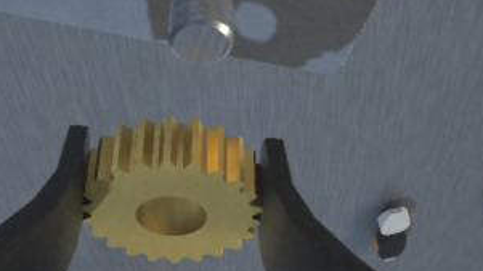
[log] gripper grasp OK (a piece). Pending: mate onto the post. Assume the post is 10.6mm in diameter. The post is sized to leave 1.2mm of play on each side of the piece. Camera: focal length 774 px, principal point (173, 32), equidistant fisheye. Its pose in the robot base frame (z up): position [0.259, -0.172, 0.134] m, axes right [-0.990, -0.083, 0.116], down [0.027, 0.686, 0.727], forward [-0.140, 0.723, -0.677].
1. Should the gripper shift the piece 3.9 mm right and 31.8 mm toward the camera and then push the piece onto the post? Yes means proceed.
No. Tilt the piece's rear end 2° away from the camera, pivoting on its leading end. Then make that move, and guide it straight on.
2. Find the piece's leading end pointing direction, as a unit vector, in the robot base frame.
[-0.16, 0.06, -0.98]
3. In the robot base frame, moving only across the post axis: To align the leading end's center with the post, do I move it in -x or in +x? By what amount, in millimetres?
1.7 mm -x
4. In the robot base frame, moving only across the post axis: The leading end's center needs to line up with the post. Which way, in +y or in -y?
-y
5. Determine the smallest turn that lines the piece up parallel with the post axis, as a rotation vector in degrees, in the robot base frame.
[-2, 0, 0]
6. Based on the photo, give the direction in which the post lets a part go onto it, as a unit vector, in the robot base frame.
[-0.16, 0.02, -0.99]
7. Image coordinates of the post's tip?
(200, 44)
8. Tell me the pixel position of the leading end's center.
(173, 173)
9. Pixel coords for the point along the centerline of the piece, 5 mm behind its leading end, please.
(172, 194)
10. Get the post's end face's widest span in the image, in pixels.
56
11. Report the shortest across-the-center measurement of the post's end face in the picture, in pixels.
39
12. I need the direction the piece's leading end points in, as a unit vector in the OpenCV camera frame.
[0.04, -0.68, 0.73]
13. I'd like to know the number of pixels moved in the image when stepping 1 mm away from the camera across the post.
4.3
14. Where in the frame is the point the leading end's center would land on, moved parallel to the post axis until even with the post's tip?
(174, 158)
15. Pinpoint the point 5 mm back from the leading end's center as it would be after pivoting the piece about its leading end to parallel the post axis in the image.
(172, 195)
